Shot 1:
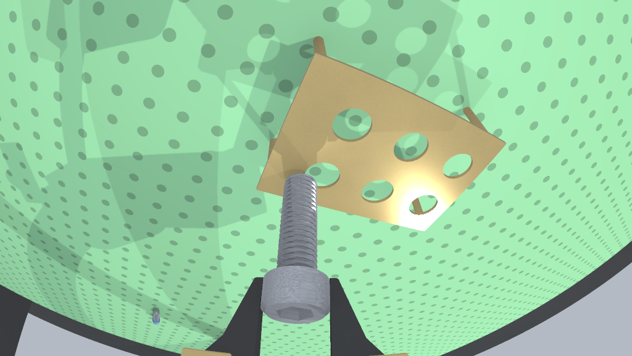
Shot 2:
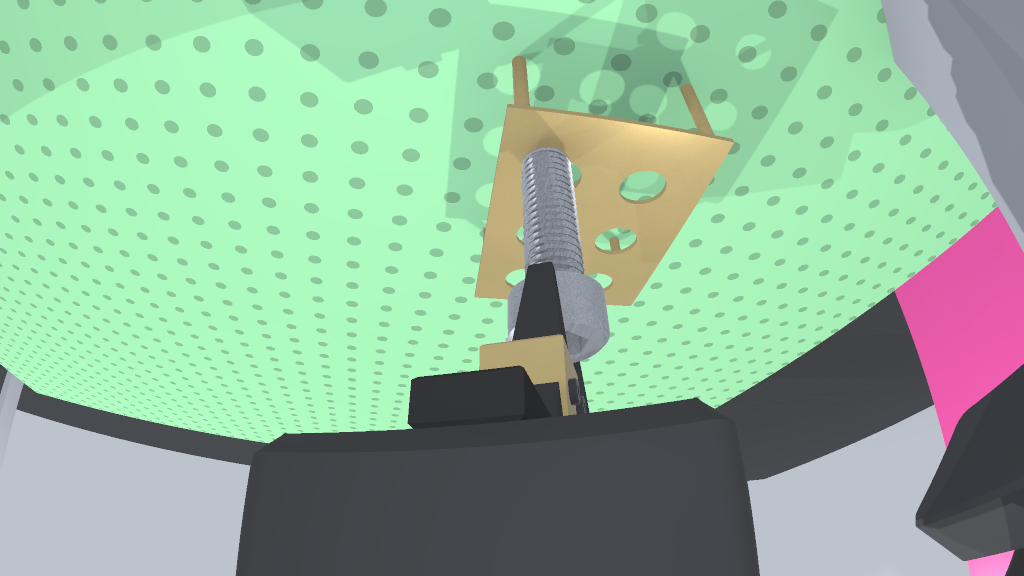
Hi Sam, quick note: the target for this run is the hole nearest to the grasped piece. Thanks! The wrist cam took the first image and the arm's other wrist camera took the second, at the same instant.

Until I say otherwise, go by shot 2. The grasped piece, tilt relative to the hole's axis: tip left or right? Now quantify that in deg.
right, 0.5°

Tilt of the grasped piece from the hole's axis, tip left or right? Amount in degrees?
right, 0.5°

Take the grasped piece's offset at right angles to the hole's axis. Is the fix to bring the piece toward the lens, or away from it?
Away from the lens, 10.3 mm.

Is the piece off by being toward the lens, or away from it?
Toward the lens, 10.3 mm.
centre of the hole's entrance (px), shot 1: x=322, y=176
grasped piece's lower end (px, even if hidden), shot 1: x=300, y=184
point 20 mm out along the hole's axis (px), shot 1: x=324, y=207
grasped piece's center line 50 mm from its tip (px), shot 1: x=296, y=278
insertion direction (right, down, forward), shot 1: [-0.04, -0.69, 0.72]
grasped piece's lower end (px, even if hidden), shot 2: x=546, y=164
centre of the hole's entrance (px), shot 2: x=556, y=178
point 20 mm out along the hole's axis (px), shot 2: x=561, y=223
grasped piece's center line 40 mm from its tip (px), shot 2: x=553, y=264
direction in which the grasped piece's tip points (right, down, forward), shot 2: [-0.01, -0.82, 0.57]
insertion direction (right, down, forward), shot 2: [-0.02, -0.84, 0.54]
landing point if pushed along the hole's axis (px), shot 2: x=545, y=156
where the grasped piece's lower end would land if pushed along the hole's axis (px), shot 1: x=300, y=179
